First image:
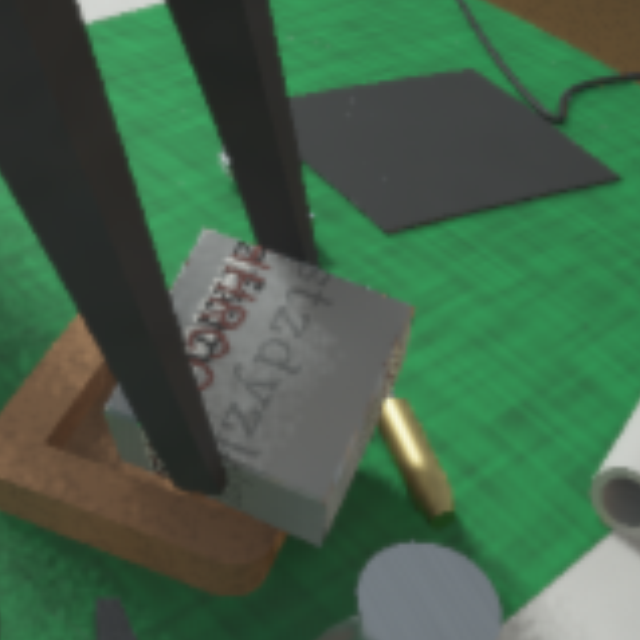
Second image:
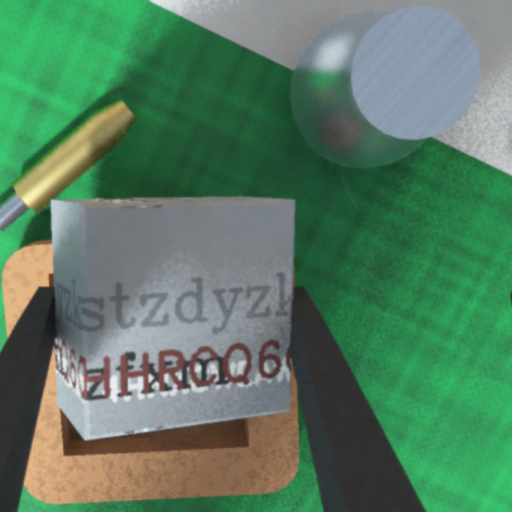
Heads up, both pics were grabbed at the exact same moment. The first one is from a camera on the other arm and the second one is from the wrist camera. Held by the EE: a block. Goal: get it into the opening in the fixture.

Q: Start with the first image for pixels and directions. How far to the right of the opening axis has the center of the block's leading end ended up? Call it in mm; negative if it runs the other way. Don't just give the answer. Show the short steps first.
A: Leading end at (264, 412), opening at (186, 409)
Gap along the axis ≈ 8.8 mm
Pushed straight in, it lands at (260, 439)
Its miss has a component of 77.4 px right
Scale that way ≈ 4.41 px/mm
Offset = 77.4 / 4.41 = 17.6 mm
So: 17.6
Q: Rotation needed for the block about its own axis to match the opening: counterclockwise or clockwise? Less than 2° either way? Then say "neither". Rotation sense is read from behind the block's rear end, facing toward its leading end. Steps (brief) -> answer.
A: Across its leading end, its midline runs from (172, 375) to (359, 452)
Matched to the opening, that would run from (170, 379) to (361, 447)
So it's rolled about 3° clockwise
So: counterclockwise
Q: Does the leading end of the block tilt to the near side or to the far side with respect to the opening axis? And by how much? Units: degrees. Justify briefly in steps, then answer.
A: Leading end at (264, 412)
20 mm back along its center line: (263, 369)
If it were straight, that would be at (276, 343)
The difference has a component of 22.9 px to the near side
At about 3.24 px/mm, that's 22.9 / 3.24 = 7.1 mm
Its rear end leans asin(7.1 / 20) = 21° that way, so its leading end points to the far side
So: 21° to the far side
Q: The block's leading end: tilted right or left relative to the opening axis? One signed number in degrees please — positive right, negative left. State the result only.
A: 6
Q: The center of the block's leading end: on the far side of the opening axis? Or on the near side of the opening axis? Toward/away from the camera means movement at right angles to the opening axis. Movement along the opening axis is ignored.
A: near side
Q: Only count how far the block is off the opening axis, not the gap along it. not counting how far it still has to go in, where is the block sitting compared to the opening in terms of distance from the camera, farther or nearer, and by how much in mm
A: nearer, 6.4 mm
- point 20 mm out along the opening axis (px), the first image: (191, 343)
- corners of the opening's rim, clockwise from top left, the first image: (133, 318), (317, 379), (247, 519), (42, 443)
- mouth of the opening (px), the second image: (150, 362)
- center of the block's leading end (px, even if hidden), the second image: (150, 296)
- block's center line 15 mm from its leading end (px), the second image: (173, 307)
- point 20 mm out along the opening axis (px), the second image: (148, 386)
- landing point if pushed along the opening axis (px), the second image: (151, 290)
